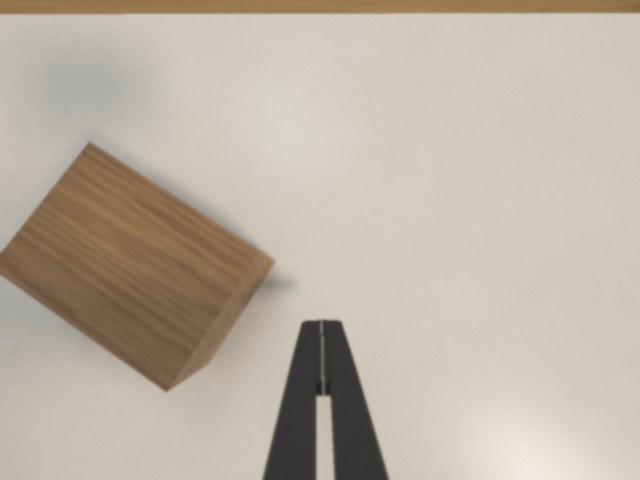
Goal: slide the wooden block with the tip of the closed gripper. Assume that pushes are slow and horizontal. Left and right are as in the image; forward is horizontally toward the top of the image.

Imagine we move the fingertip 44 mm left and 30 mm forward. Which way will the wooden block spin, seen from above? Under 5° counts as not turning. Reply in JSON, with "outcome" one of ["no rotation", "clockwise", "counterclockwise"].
{"outcome": "counterclockwise"}

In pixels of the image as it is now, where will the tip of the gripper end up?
(224, 257)

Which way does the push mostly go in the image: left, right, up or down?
left

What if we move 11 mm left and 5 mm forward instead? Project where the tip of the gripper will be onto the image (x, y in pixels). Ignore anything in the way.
(296, 312)
